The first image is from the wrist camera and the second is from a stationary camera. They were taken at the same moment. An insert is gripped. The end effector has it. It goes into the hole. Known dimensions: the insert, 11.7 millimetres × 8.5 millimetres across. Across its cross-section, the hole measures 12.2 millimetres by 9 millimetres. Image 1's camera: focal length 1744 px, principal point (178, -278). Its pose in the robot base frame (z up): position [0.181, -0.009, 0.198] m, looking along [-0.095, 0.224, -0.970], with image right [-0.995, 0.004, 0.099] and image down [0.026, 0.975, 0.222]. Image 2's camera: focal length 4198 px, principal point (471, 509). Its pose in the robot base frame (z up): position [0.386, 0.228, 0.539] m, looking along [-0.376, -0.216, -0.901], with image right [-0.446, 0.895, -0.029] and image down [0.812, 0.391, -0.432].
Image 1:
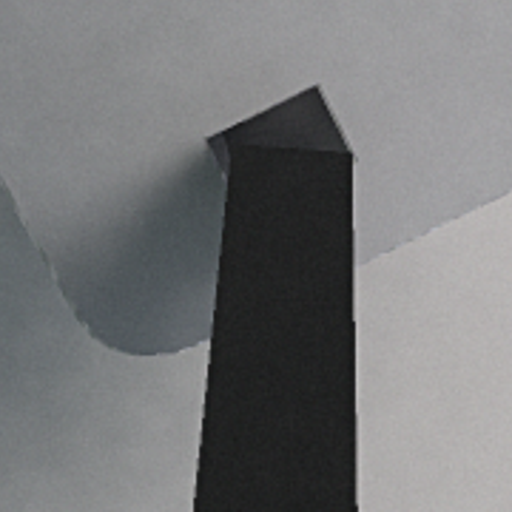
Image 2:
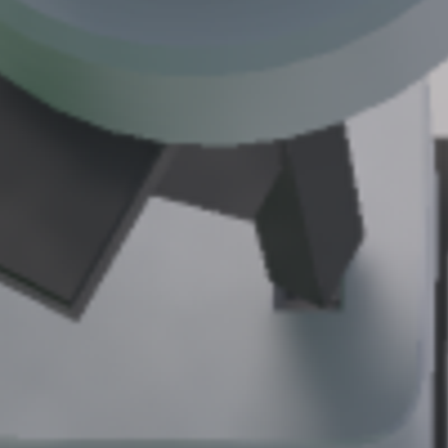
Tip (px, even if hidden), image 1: (289, 181)
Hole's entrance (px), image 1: (280, 150)
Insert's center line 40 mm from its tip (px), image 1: (276, 472)
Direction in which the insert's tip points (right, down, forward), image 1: [0.09, -0.31, 0.95]
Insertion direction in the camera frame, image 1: [-0.10, -0.22, 0.97]
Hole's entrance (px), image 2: (307, 270)
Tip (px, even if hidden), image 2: (317, 260)
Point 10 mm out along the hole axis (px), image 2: (302, 233)
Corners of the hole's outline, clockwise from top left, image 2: (275, 230), (341, 230), (338, 309), (272, 309)
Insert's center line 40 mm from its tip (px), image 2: (297, 166)
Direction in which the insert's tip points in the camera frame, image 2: [0.03, 0.24, 0.97]
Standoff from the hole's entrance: 0.33 cm
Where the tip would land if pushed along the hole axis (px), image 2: (319, 272)
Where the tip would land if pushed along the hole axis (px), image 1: (284, 165)
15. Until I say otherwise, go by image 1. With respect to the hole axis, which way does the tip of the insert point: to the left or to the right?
Right
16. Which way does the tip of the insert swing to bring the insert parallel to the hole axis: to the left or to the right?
Left
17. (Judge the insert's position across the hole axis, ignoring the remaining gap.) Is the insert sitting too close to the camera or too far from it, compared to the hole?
Too far
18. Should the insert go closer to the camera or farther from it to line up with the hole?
Closer
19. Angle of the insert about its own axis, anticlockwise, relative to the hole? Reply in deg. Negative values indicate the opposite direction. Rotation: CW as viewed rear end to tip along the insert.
-28
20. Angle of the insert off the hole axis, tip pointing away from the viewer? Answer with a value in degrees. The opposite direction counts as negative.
-2
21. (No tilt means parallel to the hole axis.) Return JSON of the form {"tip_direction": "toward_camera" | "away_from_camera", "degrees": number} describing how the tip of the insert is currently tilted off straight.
{"tip_direction": "toward_camera", "degrees": 2}
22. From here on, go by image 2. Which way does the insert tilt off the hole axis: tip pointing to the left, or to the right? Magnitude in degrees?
Right, 2°
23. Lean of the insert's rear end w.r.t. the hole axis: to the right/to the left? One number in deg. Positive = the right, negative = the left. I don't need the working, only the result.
-2
